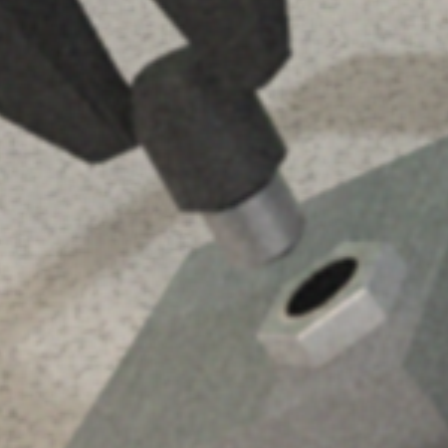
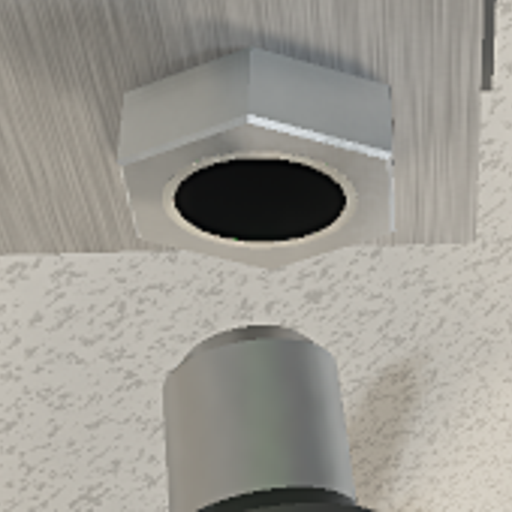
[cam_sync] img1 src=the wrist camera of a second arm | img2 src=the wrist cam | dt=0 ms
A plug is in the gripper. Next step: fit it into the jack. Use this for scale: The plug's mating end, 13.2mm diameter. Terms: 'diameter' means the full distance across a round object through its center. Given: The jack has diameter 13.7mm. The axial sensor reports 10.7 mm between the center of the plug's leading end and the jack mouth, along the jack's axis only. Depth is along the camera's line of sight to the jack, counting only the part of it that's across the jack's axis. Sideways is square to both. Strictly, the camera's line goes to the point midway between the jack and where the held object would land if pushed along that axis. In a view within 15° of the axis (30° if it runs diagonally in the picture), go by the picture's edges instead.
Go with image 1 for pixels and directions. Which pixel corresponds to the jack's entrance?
(321, 286)
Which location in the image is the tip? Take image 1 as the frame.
(273, 249)
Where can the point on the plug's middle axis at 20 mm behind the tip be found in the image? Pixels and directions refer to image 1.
(214, 144)
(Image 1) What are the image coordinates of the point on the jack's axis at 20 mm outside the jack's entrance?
(249, 191)
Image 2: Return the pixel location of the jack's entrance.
(260, 201)
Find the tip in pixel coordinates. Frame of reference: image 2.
(247, 353)
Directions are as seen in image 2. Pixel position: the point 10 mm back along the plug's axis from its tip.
(261, 495)
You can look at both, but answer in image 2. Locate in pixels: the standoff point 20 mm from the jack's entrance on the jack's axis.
(249, 471)
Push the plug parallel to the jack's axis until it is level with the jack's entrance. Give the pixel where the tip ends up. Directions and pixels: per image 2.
(252, 219)
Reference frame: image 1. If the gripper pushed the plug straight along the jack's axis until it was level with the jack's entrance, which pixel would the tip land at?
(312, 300)
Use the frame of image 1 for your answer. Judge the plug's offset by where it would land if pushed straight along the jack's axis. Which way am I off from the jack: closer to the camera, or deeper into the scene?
Closer to the camera.
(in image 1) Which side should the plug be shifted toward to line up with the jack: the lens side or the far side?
the far side
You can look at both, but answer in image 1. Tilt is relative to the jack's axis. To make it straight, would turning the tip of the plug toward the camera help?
Yes
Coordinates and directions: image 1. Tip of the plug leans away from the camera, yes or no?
Yes
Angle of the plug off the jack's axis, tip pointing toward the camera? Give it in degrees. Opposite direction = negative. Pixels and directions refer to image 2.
-1
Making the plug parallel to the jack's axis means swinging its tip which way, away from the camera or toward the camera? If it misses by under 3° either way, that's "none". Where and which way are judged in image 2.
none
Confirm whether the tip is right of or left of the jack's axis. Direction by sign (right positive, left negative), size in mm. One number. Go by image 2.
-1
